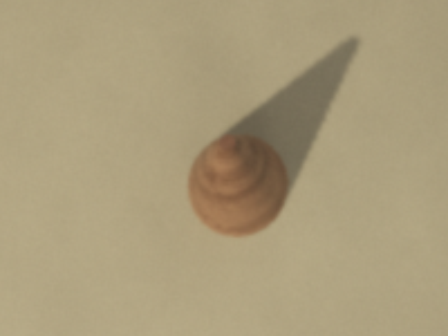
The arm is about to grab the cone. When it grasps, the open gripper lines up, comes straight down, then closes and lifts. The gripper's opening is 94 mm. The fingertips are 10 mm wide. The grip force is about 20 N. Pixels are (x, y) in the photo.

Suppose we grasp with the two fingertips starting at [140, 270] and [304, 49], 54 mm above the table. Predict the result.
It's held firmly, and lifts cleanly.
